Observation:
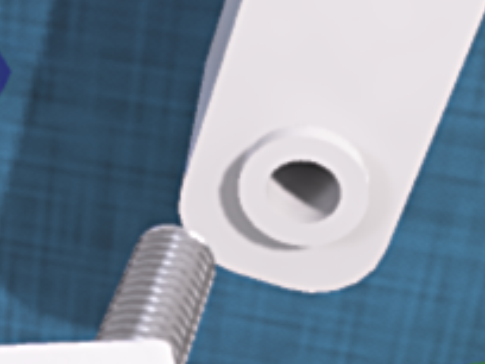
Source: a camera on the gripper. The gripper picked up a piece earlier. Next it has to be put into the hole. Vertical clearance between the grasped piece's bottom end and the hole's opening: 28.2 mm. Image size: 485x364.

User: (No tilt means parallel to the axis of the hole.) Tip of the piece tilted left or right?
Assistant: Right
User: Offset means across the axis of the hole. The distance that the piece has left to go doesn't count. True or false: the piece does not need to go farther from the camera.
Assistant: False
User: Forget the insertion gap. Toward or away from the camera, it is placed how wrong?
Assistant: Too much toward the camera
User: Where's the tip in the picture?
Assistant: (175, 258)
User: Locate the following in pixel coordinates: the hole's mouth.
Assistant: (303, 192)
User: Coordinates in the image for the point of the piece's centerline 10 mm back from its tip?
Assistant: (155, 312)
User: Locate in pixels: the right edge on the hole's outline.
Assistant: (340, 197)
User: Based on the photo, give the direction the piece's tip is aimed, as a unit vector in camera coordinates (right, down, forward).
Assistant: [0.28, -0.37, 0.89]
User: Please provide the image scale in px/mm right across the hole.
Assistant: 7.3
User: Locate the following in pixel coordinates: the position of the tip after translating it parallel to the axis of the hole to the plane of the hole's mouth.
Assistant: (198, 132)
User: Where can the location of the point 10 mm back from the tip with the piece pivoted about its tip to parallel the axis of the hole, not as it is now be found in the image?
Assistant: (165, 313)
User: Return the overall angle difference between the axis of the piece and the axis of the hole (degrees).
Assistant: 7
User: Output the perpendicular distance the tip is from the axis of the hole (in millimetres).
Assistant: 17
